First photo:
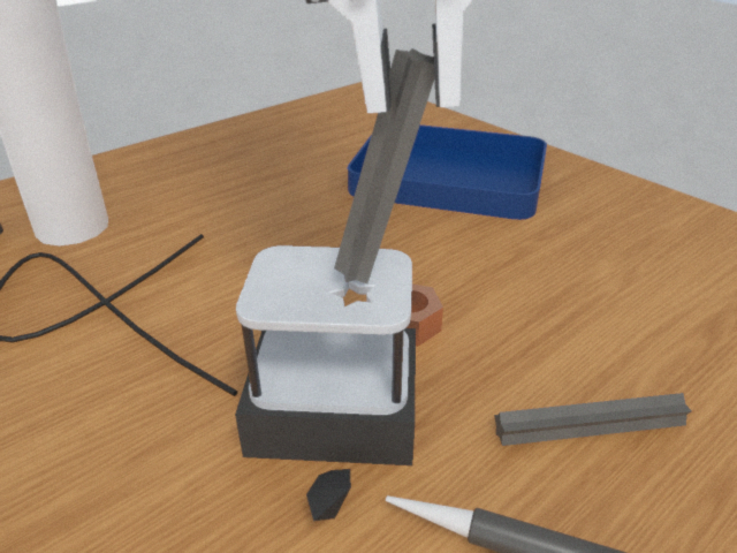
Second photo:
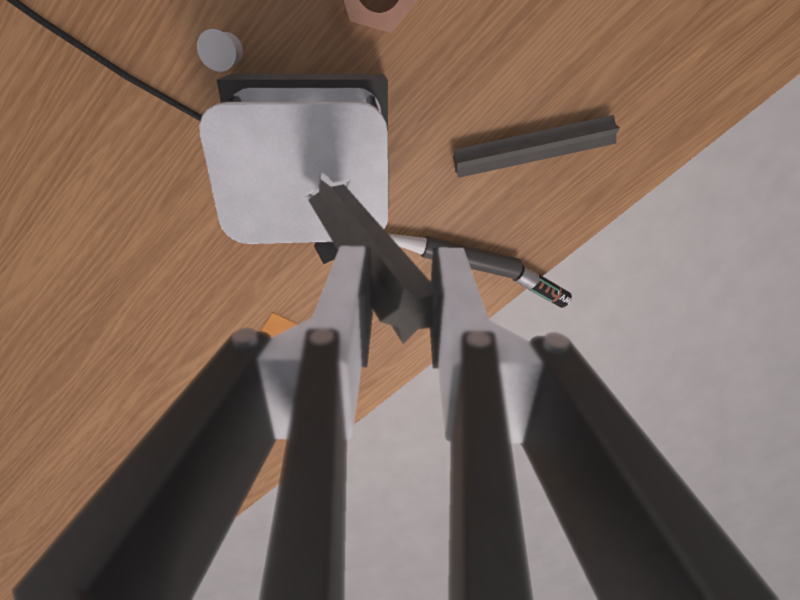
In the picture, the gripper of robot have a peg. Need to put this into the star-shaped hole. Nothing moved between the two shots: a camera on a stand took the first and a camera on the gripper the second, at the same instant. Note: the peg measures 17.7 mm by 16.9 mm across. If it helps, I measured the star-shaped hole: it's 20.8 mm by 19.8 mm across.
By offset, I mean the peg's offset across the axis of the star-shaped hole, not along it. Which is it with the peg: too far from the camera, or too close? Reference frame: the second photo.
Too close to the camera, 2.0 mm.
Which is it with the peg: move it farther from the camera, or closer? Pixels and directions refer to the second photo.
Move it farther from the camera, 2.0 mm.
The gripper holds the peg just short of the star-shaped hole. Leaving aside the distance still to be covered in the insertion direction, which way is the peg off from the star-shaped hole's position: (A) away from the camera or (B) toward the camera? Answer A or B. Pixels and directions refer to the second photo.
B
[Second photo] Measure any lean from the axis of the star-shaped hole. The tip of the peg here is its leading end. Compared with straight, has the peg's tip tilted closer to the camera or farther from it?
Farther from the camera.
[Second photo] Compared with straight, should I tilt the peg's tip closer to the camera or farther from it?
Closer to the camera.
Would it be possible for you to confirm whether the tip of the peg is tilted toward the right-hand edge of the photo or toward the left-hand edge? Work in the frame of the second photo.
It is tilted toward the left-hand edge.
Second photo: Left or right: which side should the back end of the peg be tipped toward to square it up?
Left
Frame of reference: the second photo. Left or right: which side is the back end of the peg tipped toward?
Right
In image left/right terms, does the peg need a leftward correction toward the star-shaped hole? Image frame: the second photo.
No
